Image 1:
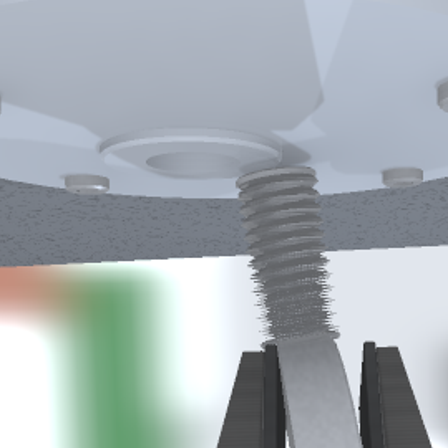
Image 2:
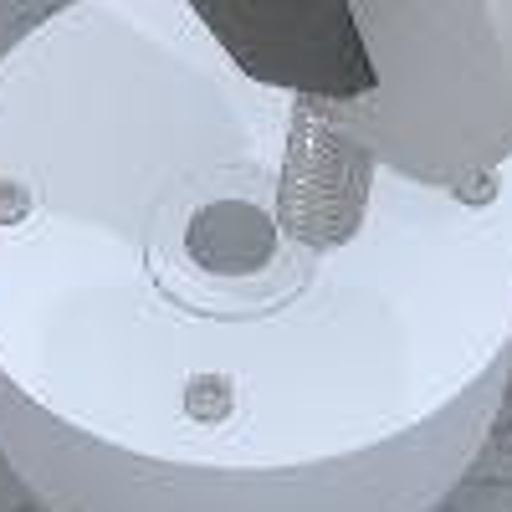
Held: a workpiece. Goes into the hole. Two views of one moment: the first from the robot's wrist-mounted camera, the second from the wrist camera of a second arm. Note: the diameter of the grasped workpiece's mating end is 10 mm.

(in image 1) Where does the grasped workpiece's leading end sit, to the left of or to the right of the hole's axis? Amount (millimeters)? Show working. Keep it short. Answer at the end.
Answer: Tip at [275, 175], hole at [193, 163]
Gap along the axis ≈ 0.7 mm
Pushed straight in, it lands at [275, 170]
Its miss has a component of 81.5 px right
Scale that way ≈ 8.83 px/mm
Offset = 81.5 / 8.83 = 9.2 mm
Final answer: 9.2 mm right
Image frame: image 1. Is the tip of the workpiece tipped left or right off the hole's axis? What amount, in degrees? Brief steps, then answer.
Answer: Tip at [275, 175]
30 mm back along its center line: [313, 424]
If it were straight, that would be at [285, 427]
The difference has a component of 28.0 px right
At about 8.35 px/mm, that's 28.0 / 8.35 = 3.4 mm
Its tail end leans asin(3.4 / 30) = 7° that way, so its tip points left
Final answer: 7 degrees left
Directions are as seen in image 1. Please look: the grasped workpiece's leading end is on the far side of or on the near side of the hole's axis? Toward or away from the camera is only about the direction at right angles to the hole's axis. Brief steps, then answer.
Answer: Image 1: tip at [275, 175], hole at [193, 163]
Image 2: tip at [319, 215], hole at [231, 237]
Let g be the gap along the axis, d the offset away from image 1's camera, and s the offset to the right in image 1
s ≈ 9.2 mm
In image 1 it looks 1.4 mm out along the axis: 0.98 g + 0.22 d - 0.01 s = 1.4
In image 2 it looks 2.6 mm out along the axis: 0.55 g - 0.65 d + 0.53 s = 2.6
Solving: g = 0.6 mm, d = 4.0 mm
Final answer: Far side
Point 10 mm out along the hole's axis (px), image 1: [197, 253]
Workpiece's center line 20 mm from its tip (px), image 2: [343, 90]
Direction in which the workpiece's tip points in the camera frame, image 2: [-0.09, 0.52, 0.85]
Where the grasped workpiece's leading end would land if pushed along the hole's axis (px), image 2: [318, 218]
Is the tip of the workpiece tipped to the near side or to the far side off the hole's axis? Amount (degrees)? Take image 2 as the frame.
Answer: 5 degrees to the near side
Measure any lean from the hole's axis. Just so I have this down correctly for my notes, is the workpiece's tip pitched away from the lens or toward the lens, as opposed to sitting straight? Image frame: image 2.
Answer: Toward
